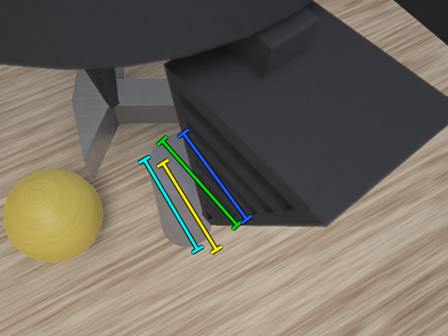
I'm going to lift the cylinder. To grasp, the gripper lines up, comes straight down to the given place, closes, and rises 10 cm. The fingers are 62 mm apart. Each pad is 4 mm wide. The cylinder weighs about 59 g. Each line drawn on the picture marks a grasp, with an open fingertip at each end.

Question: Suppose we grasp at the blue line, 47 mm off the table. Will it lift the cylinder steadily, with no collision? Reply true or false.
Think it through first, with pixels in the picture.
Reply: Open fingertips: (183, 133) and (246, 219)
Way in: clear.
The fingers overlap it by 31 mm from their tips.
They meet a corner or a slope.
That's too steep for friction to hold.
Answer: false
